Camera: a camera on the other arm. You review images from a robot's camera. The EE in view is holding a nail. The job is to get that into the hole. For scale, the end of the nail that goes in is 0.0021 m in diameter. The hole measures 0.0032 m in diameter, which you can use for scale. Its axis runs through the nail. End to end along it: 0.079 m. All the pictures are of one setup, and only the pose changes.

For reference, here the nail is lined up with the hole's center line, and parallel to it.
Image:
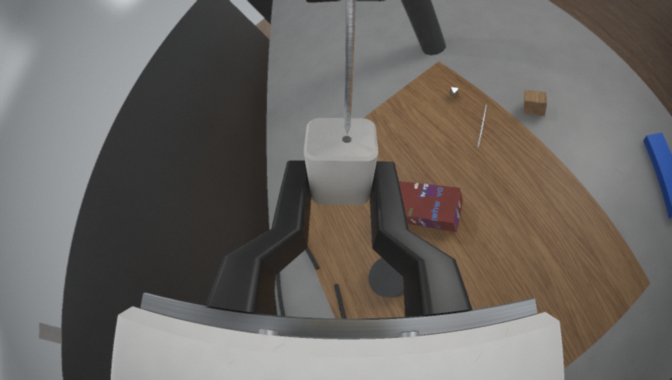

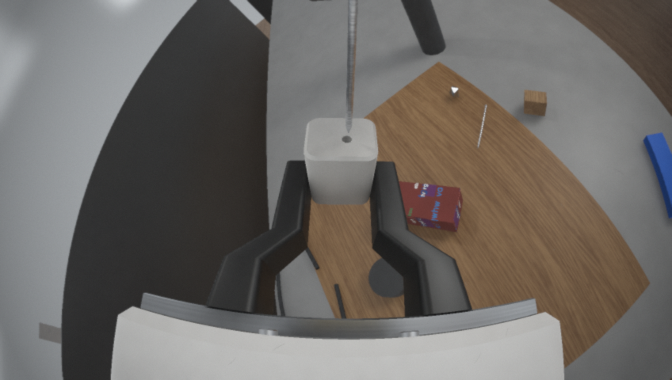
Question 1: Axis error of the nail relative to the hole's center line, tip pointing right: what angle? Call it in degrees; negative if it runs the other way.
0

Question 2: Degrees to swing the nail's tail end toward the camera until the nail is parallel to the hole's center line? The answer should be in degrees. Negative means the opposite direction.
0

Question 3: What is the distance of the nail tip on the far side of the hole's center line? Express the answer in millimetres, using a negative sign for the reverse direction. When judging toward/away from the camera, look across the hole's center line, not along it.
0

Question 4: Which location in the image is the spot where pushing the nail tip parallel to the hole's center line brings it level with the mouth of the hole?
(348, 138)

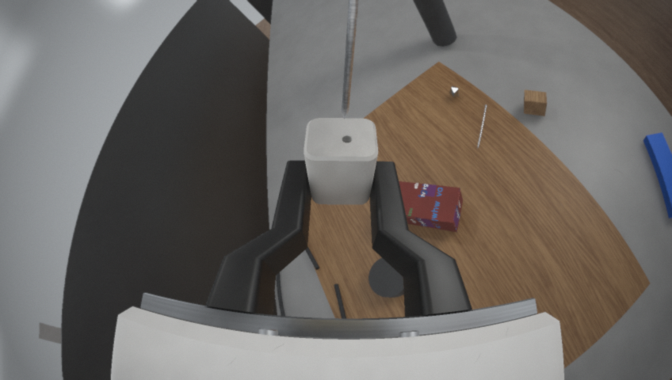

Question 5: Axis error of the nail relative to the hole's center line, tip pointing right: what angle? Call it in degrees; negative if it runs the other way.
-3

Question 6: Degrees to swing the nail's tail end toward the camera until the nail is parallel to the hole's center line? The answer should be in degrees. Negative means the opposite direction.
0

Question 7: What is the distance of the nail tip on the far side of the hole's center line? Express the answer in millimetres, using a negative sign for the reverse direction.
-1

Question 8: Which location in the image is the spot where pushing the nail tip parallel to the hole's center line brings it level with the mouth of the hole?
(343, 141)

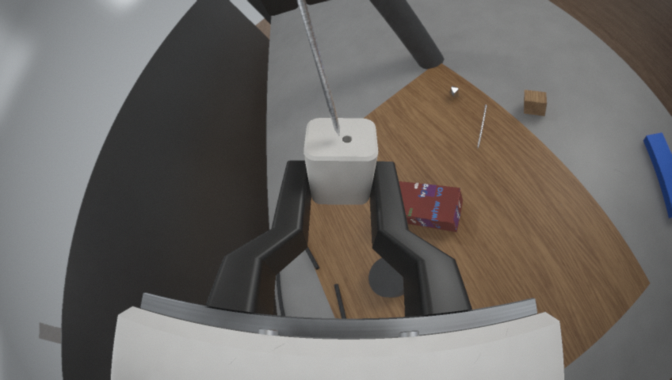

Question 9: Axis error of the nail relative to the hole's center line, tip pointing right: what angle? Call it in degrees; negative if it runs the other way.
13

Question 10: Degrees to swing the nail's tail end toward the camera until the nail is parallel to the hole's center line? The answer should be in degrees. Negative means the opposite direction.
13

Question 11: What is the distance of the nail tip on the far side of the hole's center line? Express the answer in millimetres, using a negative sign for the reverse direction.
0

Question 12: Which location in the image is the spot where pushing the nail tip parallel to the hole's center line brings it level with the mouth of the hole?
(339, 139)
